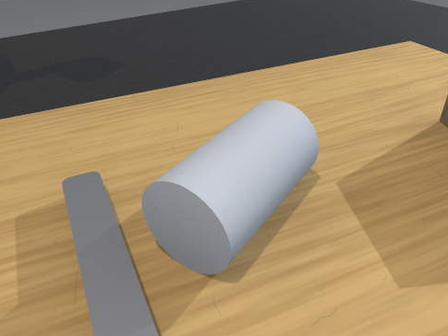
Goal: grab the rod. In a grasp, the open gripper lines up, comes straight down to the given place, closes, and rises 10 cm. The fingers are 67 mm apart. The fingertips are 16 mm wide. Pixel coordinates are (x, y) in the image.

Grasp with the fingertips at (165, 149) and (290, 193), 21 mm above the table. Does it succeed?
Yes
